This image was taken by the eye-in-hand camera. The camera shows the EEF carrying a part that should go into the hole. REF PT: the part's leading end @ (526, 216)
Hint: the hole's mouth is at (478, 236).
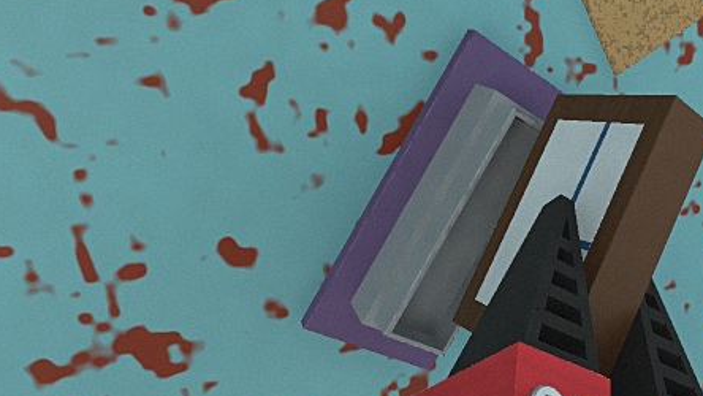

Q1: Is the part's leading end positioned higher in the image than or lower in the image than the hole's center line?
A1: Higher
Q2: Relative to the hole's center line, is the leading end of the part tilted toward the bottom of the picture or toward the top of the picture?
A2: Down
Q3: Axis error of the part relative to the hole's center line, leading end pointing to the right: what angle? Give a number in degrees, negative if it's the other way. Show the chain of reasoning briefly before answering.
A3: Leading end at (526, 216)
30 mm back along its center line: (611, 239)
If it were straight, that would be at (593, 260)
The difference has a component of 19.3 px to the right
At about 4.69 px/mm, that's 19.3 / 4.69 = 4.1 mm
Its rear end leans asin(4.1 / 30) = 8° that way, so its leading end points to the left
=> -8
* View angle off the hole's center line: 28°
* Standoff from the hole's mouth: 7.6 mm
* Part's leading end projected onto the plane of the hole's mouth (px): (513, 207)
